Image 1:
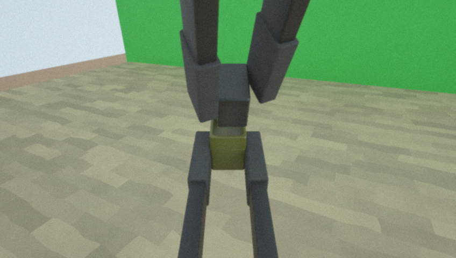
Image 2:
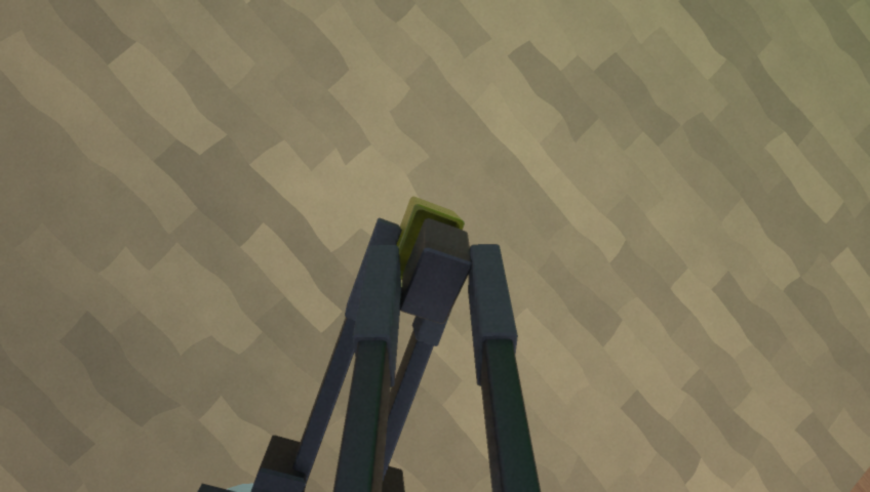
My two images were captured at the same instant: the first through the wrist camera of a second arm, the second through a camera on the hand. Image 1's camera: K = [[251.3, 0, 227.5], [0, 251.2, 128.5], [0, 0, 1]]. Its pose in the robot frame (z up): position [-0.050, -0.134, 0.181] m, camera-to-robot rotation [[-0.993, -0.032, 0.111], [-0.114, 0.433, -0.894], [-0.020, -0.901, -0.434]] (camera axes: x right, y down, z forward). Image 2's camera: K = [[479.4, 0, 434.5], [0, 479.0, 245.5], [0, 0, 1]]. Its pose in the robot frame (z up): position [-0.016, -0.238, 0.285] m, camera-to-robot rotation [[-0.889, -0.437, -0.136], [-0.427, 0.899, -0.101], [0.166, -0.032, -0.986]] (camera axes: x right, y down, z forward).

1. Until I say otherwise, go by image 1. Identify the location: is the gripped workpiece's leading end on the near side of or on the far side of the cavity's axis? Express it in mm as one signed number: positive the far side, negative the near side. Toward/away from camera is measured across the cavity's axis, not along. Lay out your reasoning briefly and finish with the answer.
Image 1: leading end at [231, 109], cavity at [227, 120]
Image 2: leading end at [434, 253], cavity at [426, 248]
Let g be the gap along the axis, d the offset away from image 1's camera, and s the offset to the right in image 1
s ≈ 1.9 mm
In image 1 it looks 5.8 mm out along the axis: 0.79 g + 0.62 d - 0.01 s = 5.8
In image 2 it looks 2.4 mm out along the axis: 0.23 g - 0.72 d + 0.65 s = 2.4
Solving: g = 6.9 mm, d = 0.6 mm
=> 0.6
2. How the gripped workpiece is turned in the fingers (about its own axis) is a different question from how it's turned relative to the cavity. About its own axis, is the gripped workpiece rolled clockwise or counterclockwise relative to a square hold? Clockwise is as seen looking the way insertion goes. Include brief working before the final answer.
Across its leading end, its midline runs from [218, 109] to [244, 109]
Square in the fingers, that would run from [219, 113] to [243, 105]
So it's rolled about 21° clockwise
=> Clockwise
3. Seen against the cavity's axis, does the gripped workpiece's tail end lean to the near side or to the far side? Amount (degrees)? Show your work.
Leading end at [231, 109]
20 mm back along its center line: [232, 80]
If it were straight, that would be at [232, 73]
The difference has a component of 6.2 px to the near side
At about 1.09 px/mm, that's 6.2 / 1.09 = 5.7 mm
Its tail end leans asin(5.7 / 20) = 17° that way, so its leading end points to the far side
=> Near side, 17°
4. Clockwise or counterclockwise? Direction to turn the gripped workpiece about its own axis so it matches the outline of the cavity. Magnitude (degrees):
Clockwise, 1°
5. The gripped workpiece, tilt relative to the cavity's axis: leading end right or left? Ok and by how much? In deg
Left, 1°
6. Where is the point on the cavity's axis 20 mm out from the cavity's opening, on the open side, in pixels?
[227, 87]
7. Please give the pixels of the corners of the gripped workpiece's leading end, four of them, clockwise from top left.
[218, 93], [243, 93], [245, 126], [218, 126]
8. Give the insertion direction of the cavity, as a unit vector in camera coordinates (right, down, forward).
[0.00, 0.77, 0.64]
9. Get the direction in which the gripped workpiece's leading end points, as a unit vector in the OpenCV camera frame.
[-0.01, 0.55, 0.83]
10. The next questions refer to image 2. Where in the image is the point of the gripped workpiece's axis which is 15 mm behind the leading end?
[434, 278]
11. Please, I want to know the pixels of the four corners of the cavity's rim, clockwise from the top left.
[417, 207], [461, 223], [435, 287], [392, 273]
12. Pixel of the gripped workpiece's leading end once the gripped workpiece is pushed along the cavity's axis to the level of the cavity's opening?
[432, 249]
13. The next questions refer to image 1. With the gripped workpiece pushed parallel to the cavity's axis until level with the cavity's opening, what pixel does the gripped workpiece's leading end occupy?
[231, 120]
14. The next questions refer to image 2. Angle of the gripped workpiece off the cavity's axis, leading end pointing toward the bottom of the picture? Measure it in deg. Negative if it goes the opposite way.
-15
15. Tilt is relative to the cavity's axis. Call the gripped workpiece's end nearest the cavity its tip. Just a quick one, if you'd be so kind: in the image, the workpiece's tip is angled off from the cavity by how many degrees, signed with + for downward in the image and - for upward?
-15°
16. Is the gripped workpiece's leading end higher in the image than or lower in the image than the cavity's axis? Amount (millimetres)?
Lower, 0.2 mm
